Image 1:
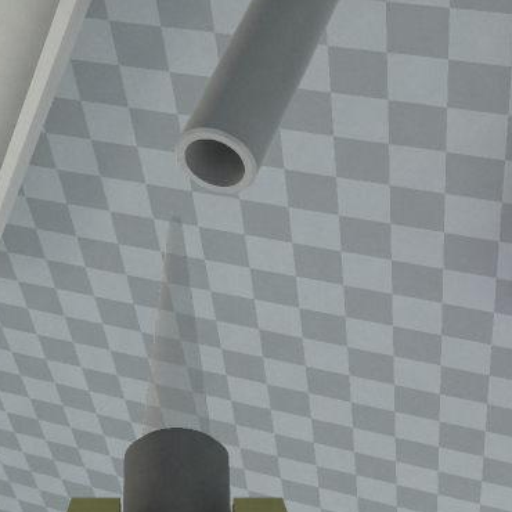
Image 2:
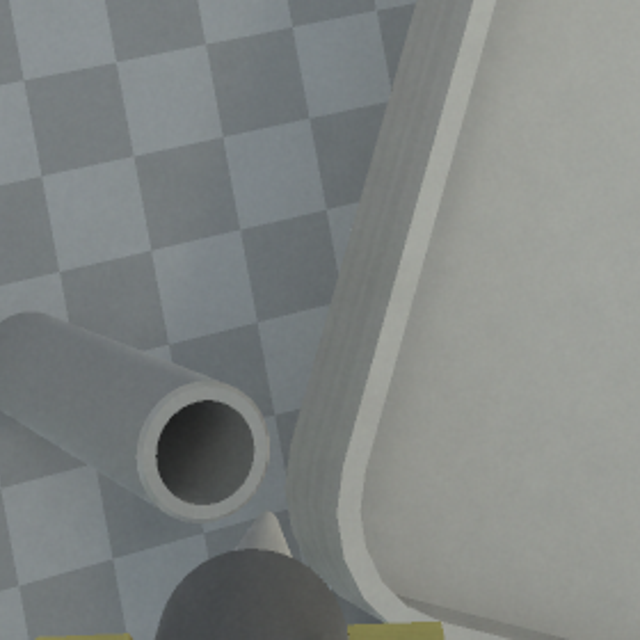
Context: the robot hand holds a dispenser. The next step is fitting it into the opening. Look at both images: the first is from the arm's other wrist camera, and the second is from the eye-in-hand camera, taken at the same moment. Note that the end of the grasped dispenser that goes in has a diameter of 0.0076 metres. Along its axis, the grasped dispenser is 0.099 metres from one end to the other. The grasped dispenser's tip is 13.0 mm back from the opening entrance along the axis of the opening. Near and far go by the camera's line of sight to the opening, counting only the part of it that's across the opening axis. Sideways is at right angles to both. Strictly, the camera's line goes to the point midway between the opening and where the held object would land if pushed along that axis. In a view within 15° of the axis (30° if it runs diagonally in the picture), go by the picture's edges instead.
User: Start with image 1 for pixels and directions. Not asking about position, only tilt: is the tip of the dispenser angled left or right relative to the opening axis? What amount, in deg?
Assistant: 20° left
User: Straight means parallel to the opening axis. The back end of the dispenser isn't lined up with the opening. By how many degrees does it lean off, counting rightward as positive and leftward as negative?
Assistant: +20°
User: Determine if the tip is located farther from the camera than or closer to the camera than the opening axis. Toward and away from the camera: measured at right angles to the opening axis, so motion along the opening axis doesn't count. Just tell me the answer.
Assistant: Closer
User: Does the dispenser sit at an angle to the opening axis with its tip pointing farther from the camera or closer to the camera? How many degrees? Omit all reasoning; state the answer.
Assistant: 7° farther
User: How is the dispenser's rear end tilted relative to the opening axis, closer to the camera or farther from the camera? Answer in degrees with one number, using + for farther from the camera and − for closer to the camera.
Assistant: -7
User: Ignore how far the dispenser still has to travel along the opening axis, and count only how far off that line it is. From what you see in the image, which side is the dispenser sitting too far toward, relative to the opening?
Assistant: The left
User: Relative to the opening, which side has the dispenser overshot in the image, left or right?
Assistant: Left
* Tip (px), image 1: (175,220)
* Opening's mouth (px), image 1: (214,163)
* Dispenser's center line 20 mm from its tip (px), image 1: (176,359)
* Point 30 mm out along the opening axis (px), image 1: (123,345)
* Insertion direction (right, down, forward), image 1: [0.37, -0.76, 0.53]
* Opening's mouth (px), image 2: (205,452)
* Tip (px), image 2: (266,522)
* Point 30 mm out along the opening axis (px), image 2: (350,524)
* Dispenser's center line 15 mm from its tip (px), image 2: (261,571)
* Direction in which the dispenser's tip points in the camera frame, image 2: [0.01, 0.05, 1.00]
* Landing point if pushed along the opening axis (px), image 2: (210,490)
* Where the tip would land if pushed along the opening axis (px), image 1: (213,145)
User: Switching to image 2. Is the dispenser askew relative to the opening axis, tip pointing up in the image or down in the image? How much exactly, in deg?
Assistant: 11° up
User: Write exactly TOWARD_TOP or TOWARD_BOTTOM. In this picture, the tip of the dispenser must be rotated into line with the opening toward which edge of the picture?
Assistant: TOWARD_BOTTOM
